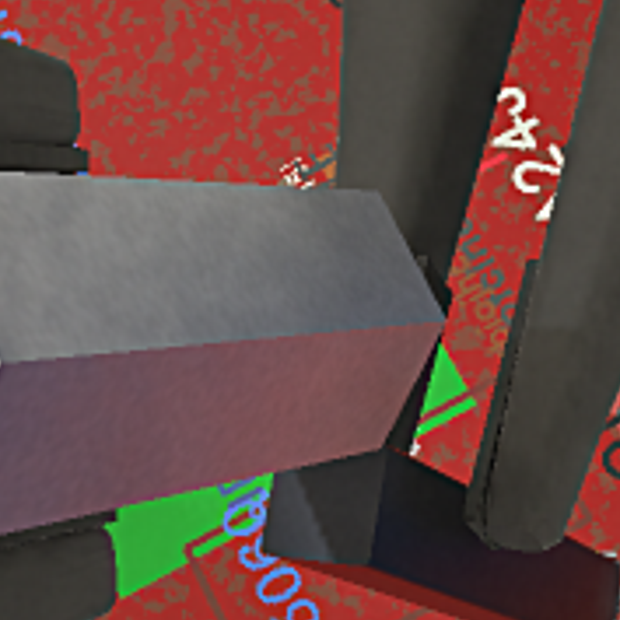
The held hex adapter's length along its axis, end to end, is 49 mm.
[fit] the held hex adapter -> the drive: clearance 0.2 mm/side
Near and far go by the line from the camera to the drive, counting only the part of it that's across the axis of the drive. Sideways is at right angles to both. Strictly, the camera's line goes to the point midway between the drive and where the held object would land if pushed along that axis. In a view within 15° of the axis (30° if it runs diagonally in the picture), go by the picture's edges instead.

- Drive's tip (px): [323, 498]
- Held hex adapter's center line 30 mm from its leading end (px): [67, 339]
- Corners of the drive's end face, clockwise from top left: [280, 433], [389, 442], [368, 567], [258, 554]
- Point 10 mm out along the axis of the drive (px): [259, 472]
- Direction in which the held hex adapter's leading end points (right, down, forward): [0.46, -0.04, 0.88]
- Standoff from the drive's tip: 7 mm
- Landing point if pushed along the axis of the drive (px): [355, 342]

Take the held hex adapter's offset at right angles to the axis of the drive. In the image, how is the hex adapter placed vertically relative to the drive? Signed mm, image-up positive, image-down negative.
+12 mm

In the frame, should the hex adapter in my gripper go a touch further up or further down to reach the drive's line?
down

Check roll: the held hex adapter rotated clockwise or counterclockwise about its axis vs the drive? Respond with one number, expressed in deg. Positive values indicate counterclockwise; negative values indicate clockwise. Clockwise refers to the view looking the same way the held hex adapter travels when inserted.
2

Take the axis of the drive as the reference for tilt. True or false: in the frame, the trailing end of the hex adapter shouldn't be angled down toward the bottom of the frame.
True
